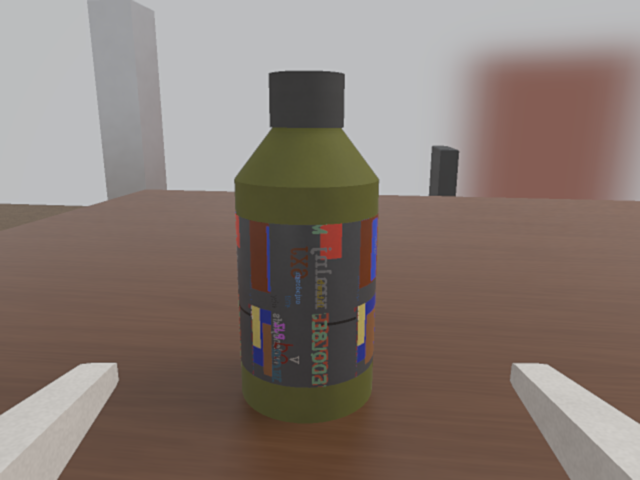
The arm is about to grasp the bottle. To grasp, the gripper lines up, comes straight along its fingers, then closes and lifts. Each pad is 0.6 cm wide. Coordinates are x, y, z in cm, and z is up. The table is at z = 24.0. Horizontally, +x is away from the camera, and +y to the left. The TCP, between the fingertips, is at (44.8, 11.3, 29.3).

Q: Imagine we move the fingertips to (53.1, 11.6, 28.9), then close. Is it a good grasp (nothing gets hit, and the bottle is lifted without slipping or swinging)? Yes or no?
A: Yes

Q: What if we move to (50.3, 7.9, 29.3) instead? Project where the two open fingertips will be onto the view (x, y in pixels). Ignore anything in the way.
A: (280, 291) and (546, 291)

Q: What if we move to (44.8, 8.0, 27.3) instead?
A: (259, 447) and (635, 447)
